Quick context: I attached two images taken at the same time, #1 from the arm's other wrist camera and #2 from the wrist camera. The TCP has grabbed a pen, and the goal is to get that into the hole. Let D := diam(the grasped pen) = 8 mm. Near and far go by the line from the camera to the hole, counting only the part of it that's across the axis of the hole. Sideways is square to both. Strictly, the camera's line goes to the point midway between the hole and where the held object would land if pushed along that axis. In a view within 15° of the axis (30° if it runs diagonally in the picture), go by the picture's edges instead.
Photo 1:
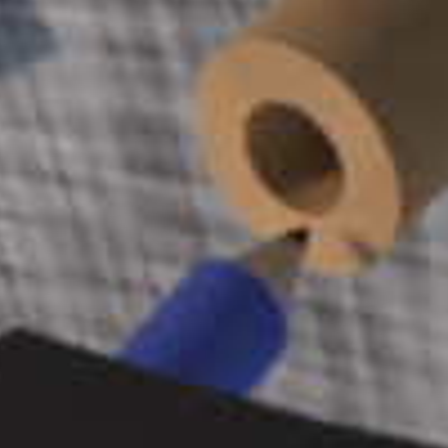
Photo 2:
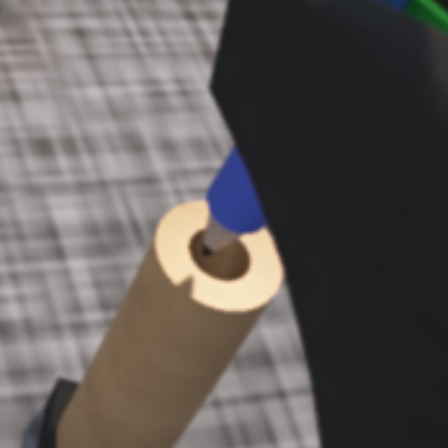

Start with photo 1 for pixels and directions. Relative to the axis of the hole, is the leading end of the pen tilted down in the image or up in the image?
up
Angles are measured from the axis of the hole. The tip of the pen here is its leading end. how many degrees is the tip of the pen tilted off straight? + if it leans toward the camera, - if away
-5°
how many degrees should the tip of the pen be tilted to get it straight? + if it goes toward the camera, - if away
+5°
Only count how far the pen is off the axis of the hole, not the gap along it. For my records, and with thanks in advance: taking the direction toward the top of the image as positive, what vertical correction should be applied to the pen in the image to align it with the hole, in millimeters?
+4 mm
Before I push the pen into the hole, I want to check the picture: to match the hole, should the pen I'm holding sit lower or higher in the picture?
higher
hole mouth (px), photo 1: (293, 159)
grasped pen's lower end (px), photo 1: (305, 230)
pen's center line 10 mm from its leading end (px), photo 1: (235, 313)
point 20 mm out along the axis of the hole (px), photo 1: (122, 318)
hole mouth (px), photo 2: (219, 254)
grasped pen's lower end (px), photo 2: (205, 253)
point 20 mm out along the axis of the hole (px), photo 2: (279, 140)
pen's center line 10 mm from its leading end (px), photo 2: (237, 205)
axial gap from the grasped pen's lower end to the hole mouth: 0.2 cm
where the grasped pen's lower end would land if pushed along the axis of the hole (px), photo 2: (198, 266)
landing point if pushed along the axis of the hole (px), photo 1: (324, 211)
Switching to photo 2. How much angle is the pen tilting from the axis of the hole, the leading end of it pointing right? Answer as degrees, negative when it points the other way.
-4
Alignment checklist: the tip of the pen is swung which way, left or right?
left
